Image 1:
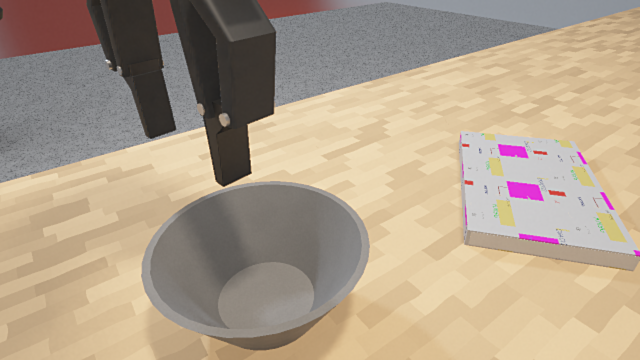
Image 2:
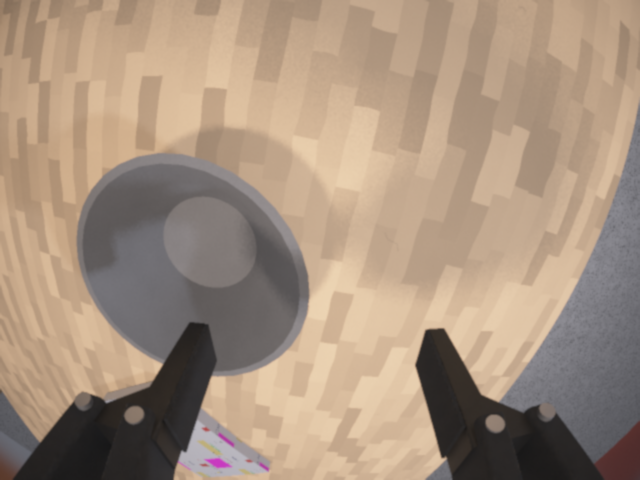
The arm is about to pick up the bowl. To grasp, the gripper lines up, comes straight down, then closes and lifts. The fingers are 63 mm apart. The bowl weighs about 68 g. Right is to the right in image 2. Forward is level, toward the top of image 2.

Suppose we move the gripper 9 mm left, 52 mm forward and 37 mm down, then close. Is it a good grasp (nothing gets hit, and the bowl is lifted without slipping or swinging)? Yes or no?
No

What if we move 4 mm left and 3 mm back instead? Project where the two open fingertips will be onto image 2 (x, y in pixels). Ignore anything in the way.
(203, 349) and (405, 356)

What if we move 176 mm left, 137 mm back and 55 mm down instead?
(81, 391) and (137, 408)

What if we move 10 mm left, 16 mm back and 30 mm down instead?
(217, 320) and (371, 325)

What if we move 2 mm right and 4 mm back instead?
(220, 351) and (422, 355)

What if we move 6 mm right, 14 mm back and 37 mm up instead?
(212, 474) and (456, 472)

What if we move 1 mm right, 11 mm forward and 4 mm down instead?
(212, 307) and (424, 312)
